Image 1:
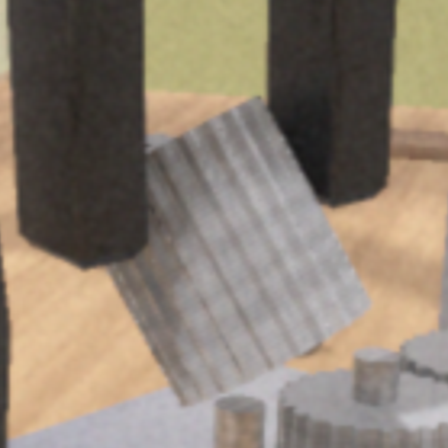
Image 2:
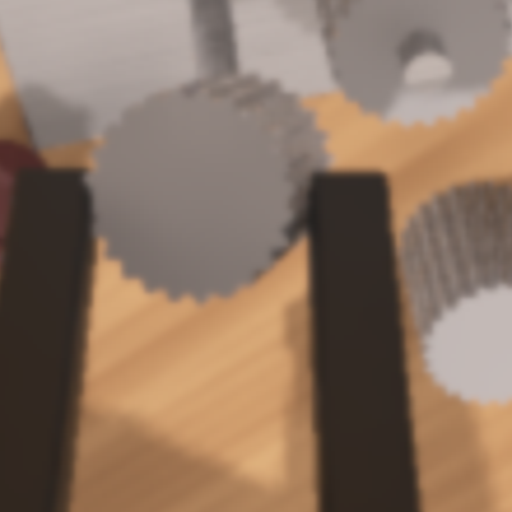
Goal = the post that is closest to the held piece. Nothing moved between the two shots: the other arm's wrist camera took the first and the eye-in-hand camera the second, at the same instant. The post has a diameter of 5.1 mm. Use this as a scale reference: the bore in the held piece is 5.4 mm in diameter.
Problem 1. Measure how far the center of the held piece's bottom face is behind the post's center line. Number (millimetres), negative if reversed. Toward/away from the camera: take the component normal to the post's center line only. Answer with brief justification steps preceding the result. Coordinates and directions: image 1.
Image 1: leading end at [275, 354], post at [239, 404]
Image 2: leading end at [240, 167], post at [222, 113]
Let g be the gap along the axis, d the offset away from image 1's camera, and s the offset to the right in image 1
s ≈ 3.3 mm
In image 1 it looks 4.9 mm out along the axis: 0.94 g + 0.34 d = 4.9
In image 2 it looks 5.9 mm out along the axis: 0.56 g - 0.58 d + 0.59 s = 5.9
Solving: g = 5.7 mm, d = -1.3 mm
So: -1.3
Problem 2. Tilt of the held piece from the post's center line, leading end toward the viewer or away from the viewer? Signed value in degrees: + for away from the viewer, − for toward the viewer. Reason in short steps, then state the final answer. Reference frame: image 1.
If it were straight, the held piece would be seen about 72° from end-on
It's seen about 84° from end-on
Its rear end leans 84 - 72 = 12° away from the viewer, so its leading end points toward the viewer
So: -12
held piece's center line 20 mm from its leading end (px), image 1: [176, 172]
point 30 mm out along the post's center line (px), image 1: [252, 100]
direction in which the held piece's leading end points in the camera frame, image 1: [0.48, 0.87, 0.08]
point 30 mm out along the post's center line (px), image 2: [241, 287]
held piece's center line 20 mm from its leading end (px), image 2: [194, 193]
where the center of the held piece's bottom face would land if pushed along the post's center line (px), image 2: [236, 137]
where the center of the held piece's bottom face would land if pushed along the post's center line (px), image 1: [273, 410]
